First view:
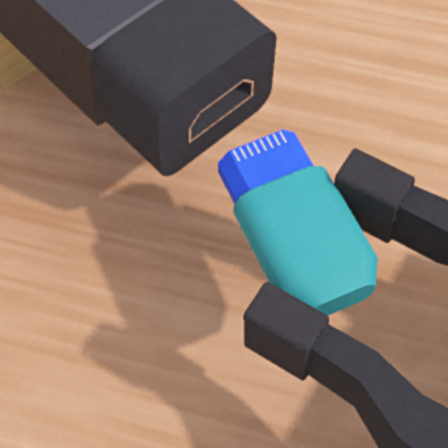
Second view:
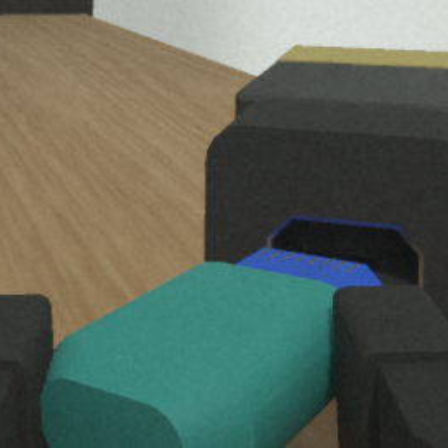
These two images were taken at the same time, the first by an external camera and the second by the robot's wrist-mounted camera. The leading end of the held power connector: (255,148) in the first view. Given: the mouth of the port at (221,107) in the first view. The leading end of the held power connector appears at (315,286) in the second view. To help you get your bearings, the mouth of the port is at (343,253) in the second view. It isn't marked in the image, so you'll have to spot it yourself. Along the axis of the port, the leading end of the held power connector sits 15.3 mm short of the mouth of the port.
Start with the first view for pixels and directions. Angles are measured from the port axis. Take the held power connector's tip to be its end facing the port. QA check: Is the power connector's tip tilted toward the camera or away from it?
The tip is tilted 8° away from the camera.
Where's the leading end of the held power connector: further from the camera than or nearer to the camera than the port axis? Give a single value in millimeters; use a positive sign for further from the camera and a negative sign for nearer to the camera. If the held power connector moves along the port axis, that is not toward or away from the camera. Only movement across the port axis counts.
-1.2
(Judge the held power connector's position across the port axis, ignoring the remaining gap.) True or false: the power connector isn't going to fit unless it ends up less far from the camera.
False
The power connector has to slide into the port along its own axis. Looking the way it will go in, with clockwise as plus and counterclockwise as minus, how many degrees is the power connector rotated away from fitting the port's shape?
-3°
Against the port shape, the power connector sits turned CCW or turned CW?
CCW
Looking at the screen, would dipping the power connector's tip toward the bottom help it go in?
Yes
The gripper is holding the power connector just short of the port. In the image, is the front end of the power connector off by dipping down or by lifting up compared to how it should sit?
up
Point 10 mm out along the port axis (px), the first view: (248,130)
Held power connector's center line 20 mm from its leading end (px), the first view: (291,212)
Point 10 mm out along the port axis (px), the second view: (337,276)
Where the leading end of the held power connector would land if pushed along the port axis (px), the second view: (326,251)
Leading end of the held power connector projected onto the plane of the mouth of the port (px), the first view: (214,112)
